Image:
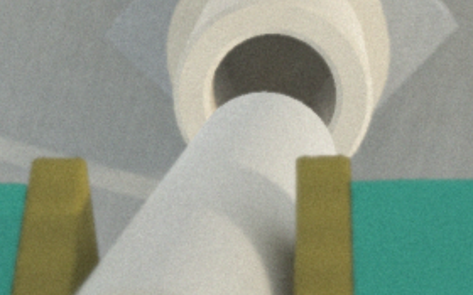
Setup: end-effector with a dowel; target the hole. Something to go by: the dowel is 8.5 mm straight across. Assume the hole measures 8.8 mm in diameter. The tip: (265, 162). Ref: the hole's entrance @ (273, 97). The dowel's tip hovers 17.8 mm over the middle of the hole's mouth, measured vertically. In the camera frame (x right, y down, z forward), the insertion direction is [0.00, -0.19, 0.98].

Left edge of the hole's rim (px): (209, 97)
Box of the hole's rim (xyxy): [209, 34, 336, 158]
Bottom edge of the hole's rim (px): (273, 159)
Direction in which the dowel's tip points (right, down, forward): [0.08, -0.18, 0.98]
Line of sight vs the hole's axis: 10°
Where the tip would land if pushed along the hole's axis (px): (271, 108)
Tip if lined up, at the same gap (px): (266, 150)
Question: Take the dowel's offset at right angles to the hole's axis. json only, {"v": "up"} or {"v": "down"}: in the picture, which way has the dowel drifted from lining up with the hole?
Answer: {"v": "down"}
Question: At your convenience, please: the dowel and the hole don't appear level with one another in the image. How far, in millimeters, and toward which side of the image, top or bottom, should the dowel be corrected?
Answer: Toward the top, 0.8 mm
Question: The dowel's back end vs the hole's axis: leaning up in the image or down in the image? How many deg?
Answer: 0°
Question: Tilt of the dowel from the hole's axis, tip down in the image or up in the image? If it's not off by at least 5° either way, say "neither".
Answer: neither
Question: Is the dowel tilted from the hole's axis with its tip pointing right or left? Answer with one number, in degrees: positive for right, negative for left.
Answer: 5
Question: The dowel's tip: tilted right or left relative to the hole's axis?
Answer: Right
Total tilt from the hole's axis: 5°
